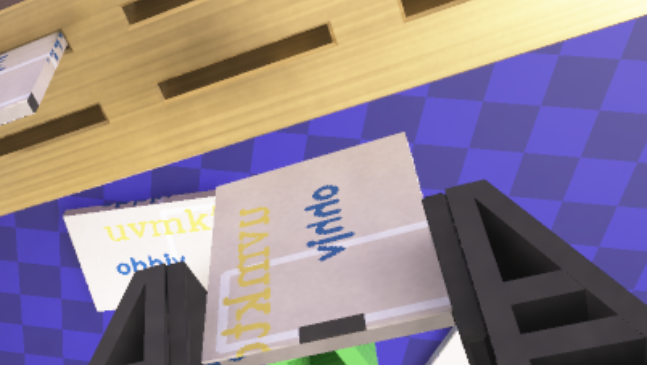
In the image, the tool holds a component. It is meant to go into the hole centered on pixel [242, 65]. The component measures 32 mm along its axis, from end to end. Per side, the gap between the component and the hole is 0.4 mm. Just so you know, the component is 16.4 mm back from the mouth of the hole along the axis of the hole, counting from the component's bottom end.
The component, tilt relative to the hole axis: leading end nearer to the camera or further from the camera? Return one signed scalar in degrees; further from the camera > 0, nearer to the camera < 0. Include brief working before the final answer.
If it were straight, the component would be seen about 32° from end-on
It's seen about 32° from end-on
Its back end leans 32 - 32 = 0°
So: 0

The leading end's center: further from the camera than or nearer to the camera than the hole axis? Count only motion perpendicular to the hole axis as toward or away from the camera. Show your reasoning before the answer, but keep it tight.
Leading end at (308, 166), hole at (242, 65)
Gap along the axis ≈ 16.4 mm
Pushed straight in, it lands at (303, 104)
Its miss has a component of 42.4 px further from the camera
Scale that way ≈ 6.39 px/mm
Offset = 42.4 / 6.39 = 6.6 mm
So: Further
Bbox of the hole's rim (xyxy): [156, 25, 333, 101]
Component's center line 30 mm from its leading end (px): (322, 331)
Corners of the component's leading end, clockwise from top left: (216, 186), (404, 130), (408, 144), (222, 198)
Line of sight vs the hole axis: 25°
